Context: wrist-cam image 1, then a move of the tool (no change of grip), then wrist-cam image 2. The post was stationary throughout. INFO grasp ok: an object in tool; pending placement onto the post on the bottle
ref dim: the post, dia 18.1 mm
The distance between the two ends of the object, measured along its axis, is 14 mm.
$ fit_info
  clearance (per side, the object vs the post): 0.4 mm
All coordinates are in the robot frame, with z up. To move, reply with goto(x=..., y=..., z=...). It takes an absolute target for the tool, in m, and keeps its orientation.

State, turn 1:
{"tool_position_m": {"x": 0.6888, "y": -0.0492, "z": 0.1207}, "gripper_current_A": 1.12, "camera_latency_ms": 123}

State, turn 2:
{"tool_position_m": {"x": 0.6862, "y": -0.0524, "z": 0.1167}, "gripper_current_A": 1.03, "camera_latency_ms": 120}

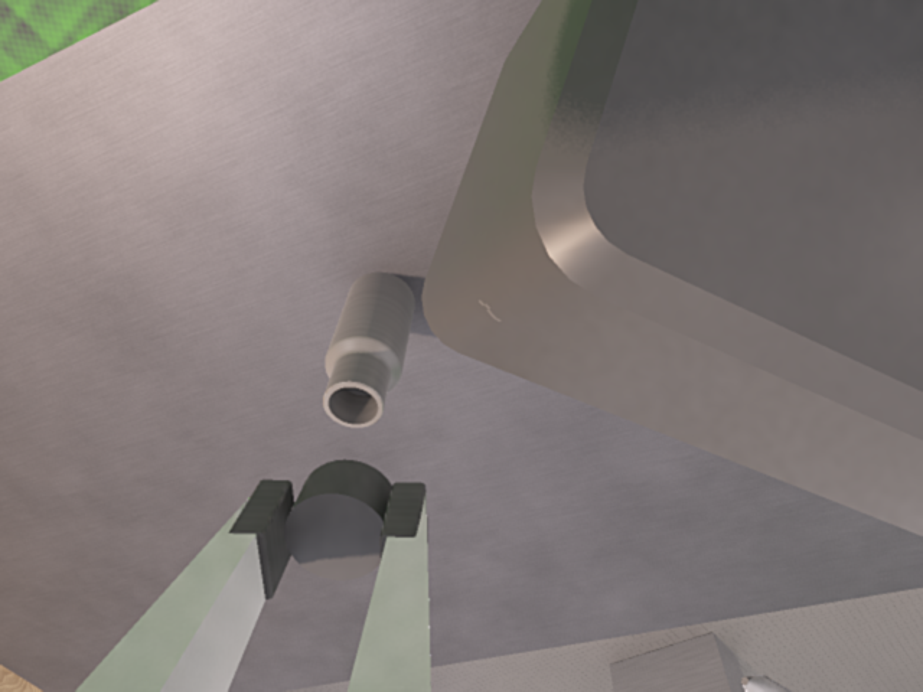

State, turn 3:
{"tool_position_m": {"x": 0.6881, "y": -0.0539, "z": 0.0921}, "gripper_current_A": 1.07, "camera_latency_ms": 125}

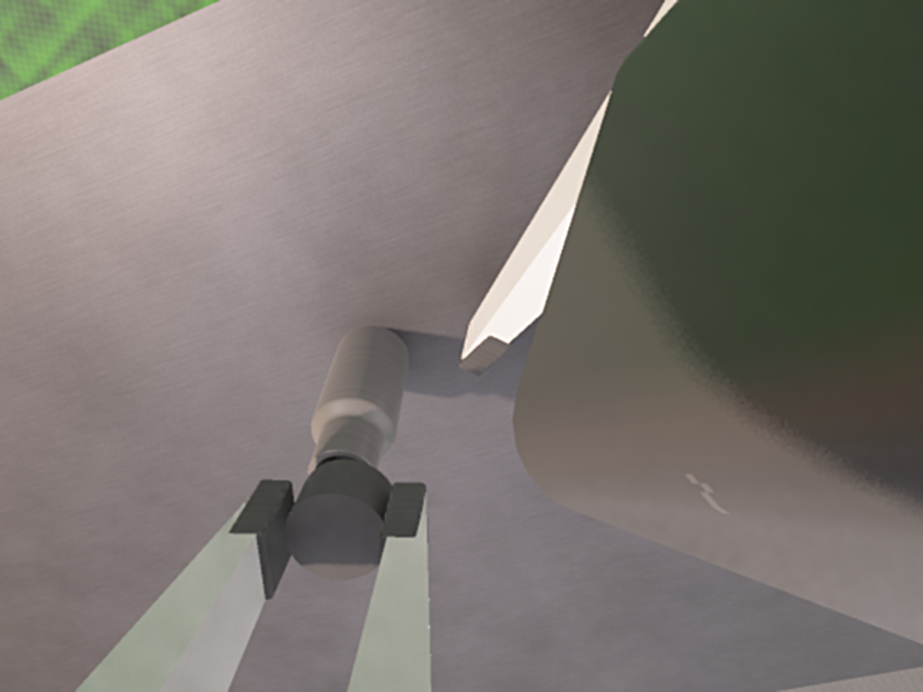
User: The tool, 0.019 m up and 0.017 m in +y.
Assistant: goto(x=0.6881, y=-0.0369, z=0.1111)
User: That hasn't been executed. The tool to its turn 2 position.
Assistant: goto(x=0.6862, y=-0.0524, z=0.1167)
